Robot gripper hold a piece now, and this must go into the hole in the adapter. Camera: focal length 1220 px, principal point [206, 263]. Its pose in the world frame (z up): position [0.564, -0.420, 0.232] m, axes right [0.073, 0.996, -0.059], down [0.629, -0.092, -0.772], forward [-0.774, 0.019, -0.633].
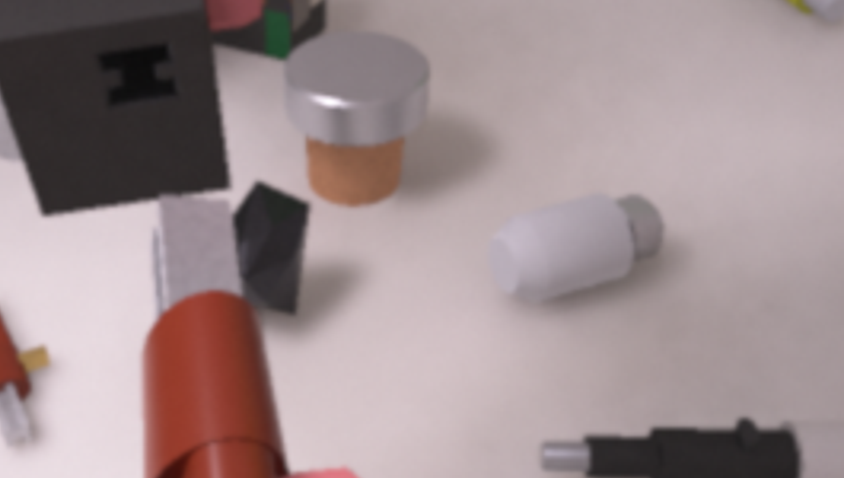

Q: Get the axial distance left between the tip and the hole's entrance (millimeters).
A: 20.2 mm

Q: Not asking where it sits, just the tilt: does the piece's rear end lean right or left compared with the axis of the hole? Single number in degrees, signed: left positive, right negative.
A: 0

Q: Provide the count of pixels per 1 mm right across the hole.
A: 9.5

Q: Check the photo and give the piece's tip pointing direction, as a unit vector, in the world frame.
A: [-0.98, 0.00, 0.20]

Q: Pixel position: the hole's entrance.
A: [138, 77]

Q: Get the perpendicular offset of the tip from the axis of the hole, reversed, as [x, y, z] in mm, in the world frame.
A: [0.1, -3.8, 0.5]

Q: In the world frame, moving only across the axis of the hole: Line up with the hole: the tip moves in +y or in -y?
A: -y

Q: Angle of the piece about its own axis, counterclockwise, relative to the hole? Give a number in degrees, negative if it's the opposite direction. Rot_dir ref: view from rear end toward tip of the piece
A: -17

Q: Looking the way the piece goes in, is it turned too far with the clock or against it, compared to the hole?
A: With it

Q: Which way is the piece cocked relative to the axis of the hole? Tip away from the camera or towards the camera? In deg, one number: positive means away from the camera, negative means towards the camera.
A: 0

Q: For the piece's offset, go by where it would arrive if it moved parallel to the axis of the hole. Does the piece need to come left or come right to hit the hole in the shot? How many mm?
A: Left, 3.8 mm

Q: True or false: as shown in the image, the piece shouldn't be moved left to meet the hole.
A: False

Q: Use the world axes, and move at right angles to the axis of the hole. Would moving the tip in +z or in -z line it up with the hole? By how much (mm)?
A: +z, 0.5 mm

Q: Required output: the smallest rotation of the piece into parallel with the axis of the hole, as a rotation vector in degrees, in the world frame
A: [0, 0, 0]

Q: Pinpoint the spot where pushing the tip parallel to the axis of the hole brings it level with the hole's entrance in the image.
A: [174, 77]

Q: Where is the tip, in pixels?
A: [188, 220]

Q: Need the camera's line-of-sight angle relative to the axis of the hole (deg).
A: 42°

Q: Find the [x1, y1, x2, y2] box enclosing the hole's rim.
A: [99, 46, 176, 106]

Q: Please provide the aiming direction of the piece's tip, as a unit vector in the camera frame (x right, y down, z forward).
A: [-0.08, -0.77, 0.63]
